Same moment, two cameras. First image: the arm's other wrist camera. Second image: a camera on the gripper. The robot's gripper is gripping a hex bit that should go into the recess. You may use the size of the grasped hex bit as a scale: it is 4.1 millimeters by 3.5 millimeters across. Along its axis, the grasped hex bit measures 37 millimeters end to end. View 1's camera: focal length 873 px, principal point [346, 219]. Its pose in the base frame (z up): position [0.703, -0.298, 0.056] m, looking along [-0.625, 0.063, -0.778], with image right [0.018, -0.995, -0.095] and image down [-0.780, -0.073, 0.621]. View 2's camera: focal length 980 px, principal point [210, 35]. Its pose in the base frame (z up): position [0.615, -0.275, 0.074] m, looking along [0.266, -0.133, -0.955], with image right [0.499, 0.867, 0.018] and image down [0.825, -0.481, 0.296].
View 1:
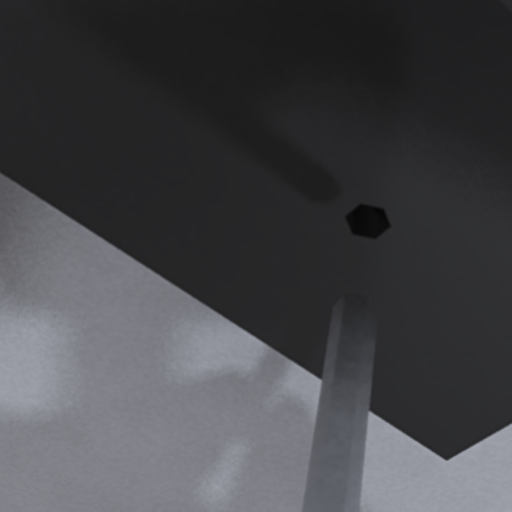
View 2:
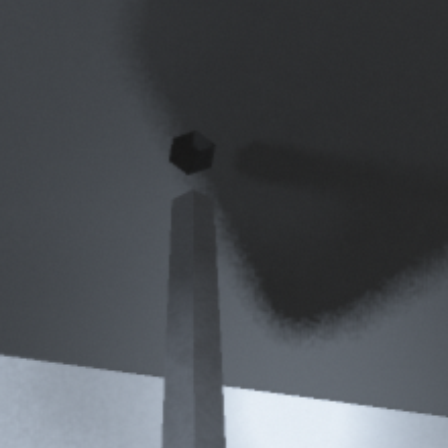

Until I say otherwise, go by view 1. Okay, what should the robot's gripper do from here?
Roll the hex bit 9° clockwise, as seen from its tail end. Then slide it straight in.
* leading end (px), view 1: [355, 307]
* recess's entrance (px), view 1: [368, 221]
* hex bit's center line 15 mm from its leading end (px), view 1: [338, 444]
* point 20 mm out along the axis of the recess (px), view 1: [349, 372]
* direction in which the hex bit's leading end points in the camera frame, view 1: [0.10, -0.62, 0.78]
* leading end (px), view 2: [192, 209]
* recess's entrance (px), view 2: [192, 152]
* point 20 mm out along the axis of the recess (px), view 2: [192, 260]
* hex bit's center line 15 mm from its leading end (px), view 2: [193, 310]
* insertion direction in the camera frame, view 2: [-0.02, -0.30, 0.95]
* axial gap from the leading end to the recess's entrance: 12.1 mm
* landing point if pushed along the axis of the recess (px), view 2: [192, 150]
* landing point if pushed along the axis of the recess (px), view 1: [366, 222]
